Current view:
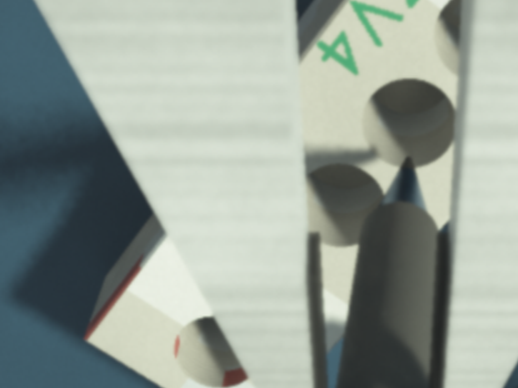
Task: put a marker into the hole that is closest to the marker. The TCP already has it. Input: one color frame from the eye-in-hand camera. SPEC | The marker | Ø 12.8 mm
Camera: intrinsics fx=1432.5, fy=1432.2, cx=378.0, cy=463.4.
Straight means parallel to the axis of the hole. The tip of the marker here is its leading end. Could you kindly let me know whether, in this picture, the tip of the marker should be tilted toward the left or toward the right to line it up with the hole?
The tip should be tilted toward the left.
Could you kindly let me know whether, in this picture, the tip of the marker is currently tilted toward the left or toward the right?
The tip is tilted toward the right.
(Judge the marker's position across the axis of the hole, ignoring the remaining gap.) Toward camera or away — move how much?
5 mm toward the camera.
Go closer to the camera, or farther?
Closer.
